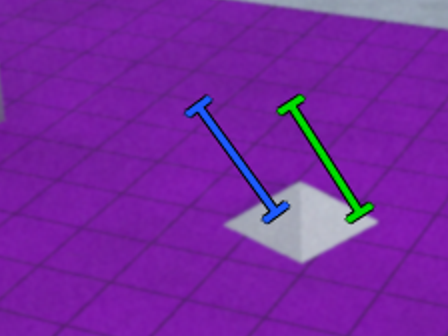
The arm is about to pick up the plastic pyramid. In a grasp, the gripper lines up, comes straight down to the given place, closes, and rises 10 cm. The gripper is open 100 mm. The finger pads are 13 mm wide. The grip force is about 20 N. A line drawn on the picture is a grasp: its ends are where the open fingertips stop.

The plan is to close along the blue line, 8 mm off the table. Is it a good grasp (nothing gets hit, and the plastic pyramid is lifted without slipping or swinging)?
No.
